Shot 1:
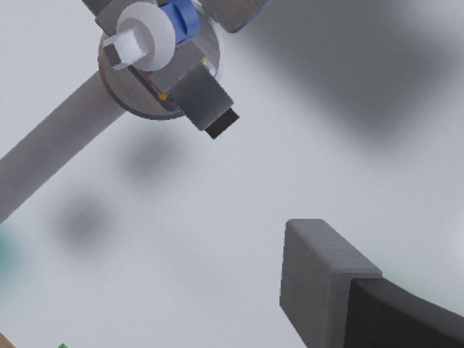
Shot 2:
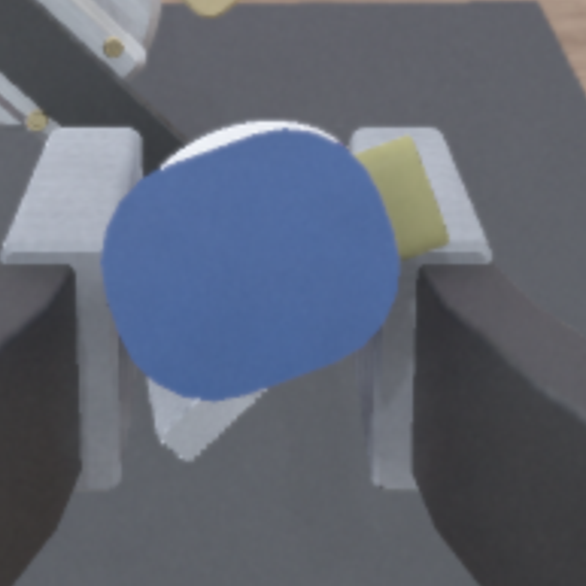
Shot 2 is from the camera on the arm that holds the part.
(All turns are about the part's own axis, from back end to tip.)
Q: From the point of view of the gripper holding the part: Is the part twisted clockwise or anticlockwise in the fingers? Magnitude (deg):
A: anticlockwise, 20 degrees

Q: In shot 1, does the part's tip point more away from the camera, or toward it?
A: toward
